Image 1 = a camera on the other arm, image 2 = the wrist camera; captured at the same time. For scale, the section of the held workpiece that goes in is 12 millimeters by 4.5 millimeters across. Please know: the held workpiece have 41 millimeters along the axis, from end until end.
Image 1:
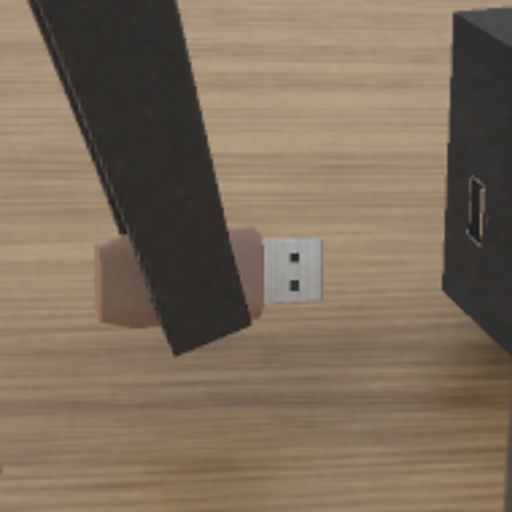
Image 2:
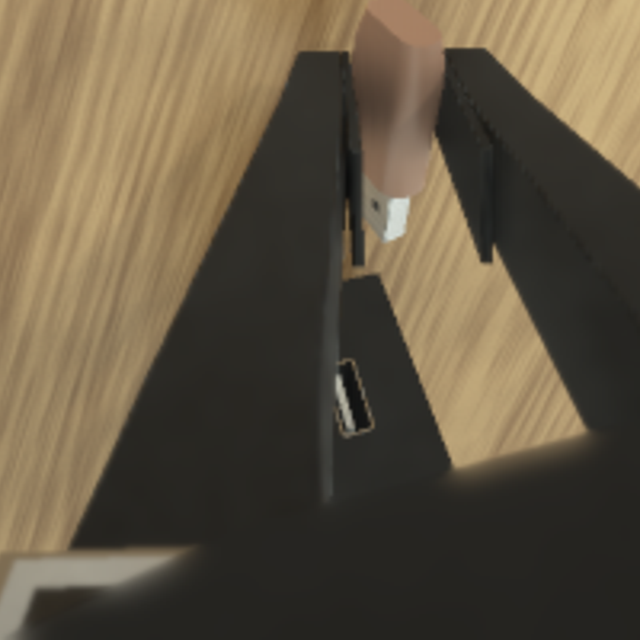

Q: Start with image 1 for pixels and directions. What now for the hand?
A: Swing the held workpiece's back end 6 deg down in the image and 3 deg closer to the camera, pivoting on its leading end. Turn it 17 deg clockwise, as seen from its back end. Shift the held workpiece 5.8 mm up in the image and 12.0 mm closer to the camera. Then guide it straight in.
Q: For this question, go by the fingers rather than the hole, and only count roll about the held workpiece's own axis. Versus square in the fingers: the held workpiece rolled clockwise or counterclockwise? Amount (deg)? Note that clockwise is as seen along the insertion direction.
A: Counterclockwise, 31 deg
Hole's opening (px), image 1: (476, 211)
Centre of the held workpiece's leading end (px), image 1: (320, 268)
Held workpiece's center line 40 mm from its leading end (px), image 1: (104, 282)
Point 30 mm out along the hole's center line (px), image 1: (331, 235)
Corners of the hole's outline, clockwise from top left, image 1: (471, 177), (483, 186), (480, 245), (469, 235)
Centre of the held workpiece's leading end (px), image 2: (374, 214)
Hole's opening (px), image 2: (348, 396)
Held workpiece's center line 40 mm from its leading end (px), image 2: (402, 26)
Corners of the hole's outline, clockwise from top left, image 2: (325, 367), (351, 360), (372, 427), (344, 435)
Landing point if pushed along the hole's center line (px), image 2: (373, 332)
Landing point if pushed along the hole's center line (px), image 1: (455, 244)
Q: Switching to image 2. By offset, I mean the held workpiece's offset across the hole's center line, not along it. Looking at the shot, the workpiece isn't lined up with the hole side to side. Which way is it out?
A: Right
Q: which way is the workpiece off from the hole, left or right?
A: right
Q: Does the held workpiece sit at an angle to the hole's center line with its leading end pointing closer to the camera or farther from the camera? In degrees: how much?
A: Farther, 2 deg
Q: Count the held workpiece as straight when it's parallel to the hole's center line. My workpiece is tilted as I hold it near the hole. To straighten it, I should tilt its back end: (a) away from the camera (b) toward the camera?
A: a
